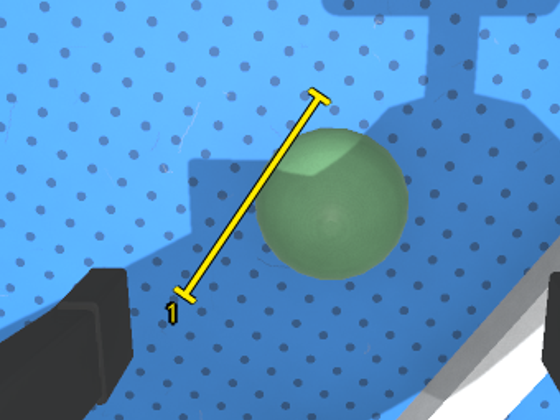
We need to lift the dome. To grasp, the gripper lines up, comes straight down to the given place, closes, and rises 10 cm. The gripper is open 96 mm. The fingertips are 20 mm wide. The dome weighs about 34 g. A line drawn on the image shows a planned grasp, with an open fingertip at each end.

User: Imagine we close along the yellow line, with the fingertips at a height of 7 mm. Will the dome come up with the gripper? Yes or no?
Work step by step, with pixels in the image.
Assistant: Open fingertips: (184, 295) and (319, 96)
Way in: clear.
The fingers overlap it by 18 mm from their tips.
They only catch its edge, so the first finger pushes it aside.
Answer: No
